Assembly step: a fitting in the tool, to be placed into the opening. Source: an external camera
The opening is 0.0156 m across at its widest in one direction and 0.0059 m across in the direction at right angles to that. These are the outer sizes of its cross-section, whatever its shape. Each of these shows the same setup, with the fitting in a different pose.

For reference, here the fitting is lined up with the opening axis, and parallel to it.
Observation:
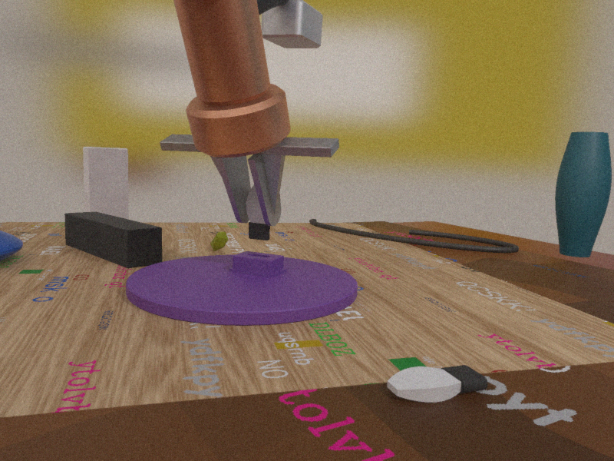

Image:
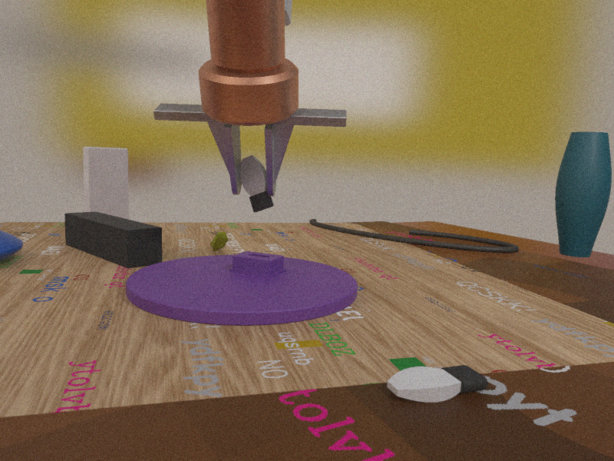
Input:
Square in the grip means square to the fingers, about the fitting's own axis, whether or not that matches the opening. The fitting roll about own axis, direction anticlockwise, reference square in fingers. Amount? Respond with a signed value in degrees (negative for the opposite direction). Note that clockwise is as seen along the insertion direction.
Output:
-19
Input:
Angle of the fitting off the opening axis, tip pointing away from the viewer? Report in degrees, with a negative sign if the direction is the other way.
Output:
-11
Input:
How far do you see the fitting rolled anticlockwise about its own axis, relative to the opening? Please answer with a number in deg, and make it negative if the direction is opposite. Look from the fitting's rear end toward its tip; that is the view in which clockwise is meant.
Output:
3

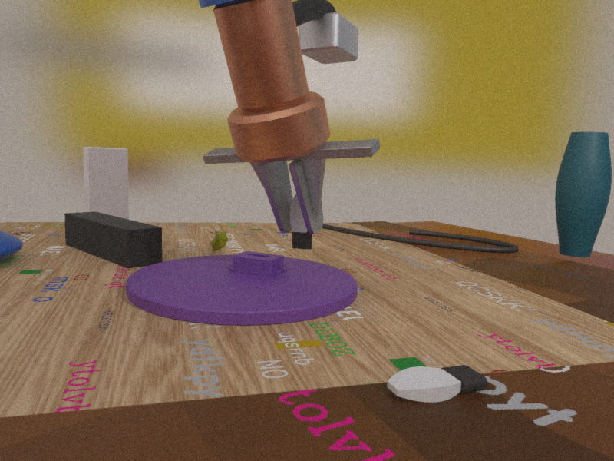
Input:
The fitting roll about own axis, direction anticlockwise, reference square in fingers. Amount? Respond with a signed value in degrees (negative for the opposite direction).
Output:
-12
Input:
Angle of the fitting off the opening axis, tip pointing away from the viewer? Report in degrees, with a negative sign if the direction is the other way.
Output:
-5
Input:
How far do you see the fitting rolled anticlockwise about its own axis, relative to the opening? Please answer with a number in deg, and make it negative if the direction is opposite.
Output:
-17

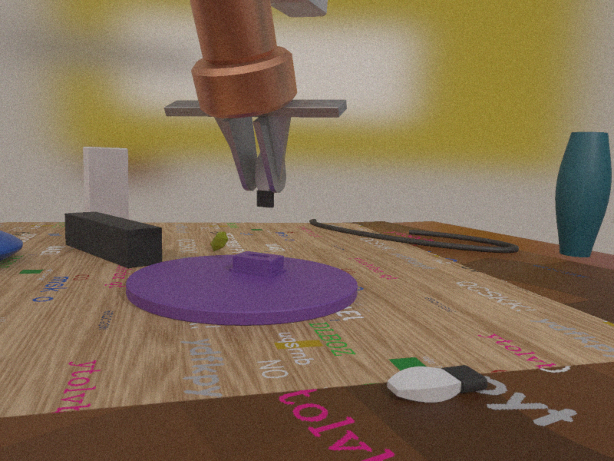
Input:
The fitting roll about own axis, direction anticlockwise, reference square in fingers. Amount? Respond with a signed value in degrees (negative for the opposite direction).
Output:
-25
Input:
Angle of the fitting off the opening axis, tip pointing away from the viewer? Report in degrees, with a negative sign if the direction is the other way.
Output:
-2
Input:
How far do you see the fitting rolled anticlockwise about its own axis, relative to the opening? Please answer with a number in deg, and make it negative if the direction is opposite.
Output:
-25

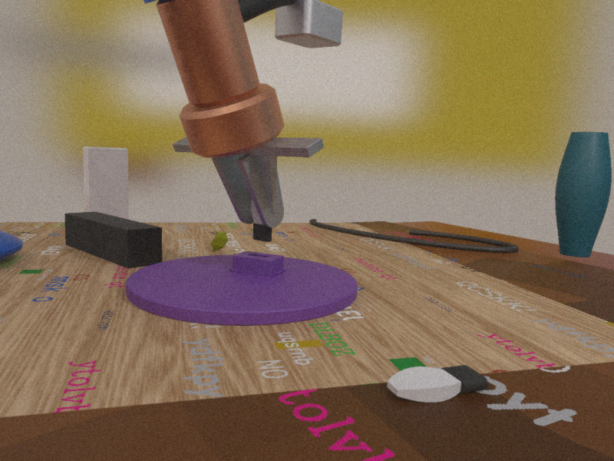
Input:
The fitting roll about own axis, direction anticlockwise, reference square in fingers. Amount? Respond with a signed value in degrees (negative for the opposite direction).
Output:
-2
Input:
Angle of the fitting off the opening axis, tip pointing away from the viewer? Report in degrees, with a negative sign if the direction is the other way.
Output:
0
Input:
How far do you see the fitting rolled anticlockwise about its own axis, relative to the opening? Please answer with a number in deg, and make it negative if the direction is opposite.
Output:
-17

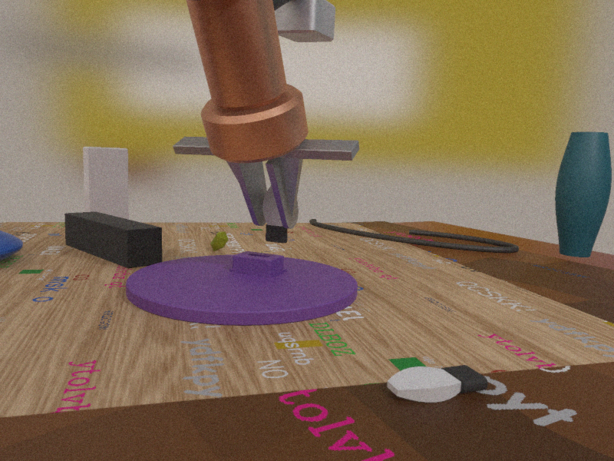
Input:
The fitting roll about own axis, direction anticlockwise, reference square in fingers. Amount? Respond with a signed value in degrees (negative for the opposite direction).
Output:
0
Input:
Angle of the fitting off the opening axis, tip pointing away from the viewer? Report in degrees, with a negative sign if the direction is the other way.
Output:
2
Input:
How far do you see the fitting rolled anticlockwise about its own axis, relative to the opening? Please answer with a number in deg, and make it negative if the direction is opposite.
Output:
0

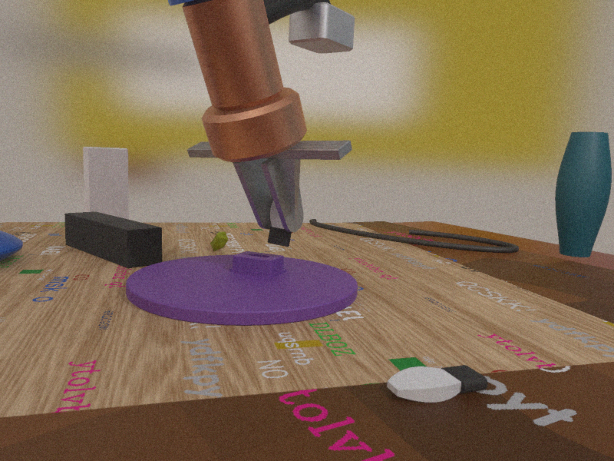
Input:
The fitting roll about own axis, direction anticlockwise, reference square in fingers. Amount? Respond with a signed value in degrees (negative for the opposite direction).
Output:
15
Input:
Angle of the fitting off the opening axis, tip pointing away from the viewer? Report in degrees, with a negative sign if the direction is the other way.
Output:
-8
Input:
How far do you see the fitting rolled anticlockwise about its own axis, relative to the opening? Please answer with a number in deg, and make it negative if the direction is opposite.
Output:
2

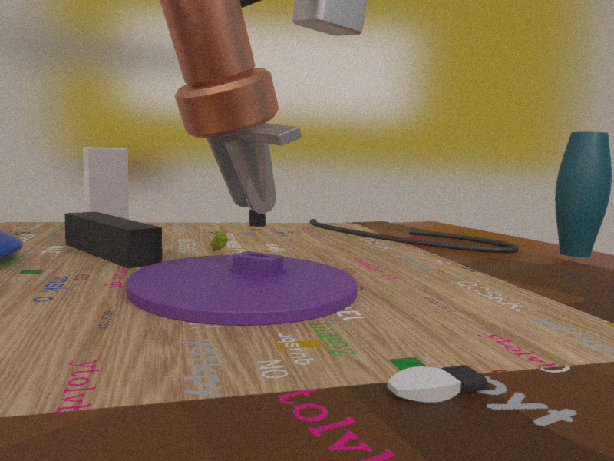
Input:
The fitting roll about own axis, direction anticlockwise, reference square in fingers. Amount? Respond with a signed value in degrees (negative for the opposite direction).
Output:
0
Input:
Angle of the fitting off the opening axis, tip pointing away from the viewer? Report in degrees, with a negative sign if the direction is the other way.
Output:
-5
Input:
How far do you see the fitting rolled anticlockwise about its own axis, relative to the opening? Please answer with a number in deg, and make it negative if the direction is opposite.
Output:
-29
